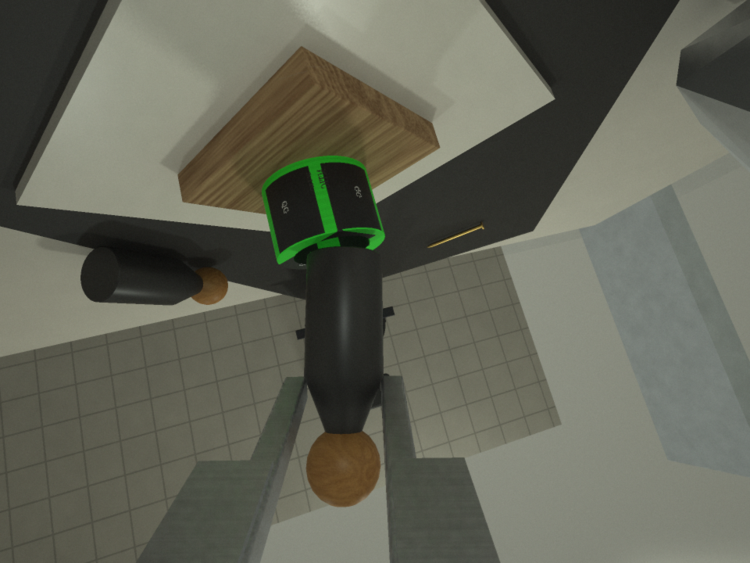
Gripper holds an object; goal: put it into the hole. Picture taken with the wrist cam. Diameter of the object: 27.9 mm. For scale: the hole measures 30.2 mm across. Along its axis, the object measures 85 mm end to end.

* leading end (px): (344, 256)
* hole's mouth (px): (332, 251)
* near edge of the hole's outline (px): (328, 239)
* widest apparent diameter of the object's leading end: 72 px
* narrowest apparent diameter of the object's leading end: 19 px
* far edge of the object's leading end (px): (346, 265)
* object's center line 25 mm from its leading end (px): (344, 323)
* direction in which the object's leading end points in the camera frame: [-0.01, -0.98, 0.20]
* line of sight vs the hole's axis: 73 degrees
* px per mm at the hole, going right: 2.6
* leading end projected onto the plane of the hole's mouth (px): (341, 244)
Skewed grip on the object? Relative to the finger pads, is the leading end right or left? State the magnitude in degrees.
0 degrees
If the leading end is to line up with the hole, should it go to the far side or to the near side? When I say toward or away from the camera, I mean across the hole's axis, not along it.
far side
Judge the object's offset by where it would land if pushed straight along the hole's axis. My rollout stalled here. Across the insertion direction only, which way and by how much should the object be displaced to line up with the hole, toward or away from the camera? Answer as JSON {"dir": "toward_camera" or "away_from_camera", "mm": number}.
{"dir": "away_from_camera", "mm": 5}
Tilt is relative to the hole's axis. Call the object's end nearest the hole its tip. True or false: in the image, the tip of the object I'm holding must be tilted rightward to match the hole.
False
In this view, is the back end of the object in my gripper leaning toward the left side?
Yes
